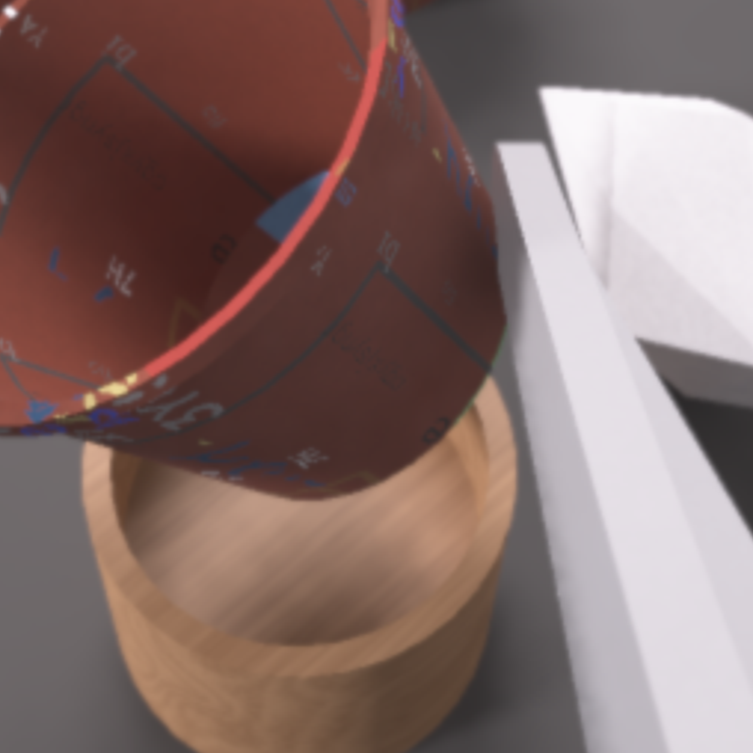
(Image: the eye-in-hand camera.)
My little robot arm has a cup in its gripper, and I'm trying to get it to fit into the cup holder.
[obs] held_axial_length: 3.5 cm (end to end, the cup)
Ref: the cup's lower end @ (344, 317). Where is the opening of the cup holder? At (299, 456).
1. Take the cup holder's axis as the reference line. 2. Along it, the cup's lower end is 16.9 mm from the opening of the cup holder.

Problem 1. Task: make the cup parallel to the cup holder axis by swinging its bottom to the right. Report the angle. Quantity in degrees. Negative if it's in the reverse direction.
-31

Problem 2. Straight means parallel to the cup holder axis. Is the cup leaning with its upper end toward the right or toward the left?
Its upper end is leaning toward the left.

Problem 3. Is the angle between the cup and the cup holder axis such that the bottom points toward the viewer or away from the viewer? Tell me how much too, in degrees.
1° away

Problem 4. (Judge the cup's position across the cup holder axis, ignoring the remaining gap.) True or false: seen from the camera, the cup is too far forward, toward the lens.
False

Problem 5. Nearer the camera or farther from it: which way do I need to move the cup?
Nearer the camera.
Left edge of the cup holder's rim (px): (110, 457)
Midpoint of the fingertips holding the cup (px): (196, 177)
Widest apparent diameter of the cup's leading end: 379 px
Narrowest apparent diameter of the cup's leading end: 282 px
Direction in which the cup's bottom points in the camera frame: [0.52, 0.55, 0.65]
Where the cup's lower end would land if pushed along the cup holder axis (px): (342, 408)
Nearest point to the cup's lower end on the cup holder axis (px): (297, 366)
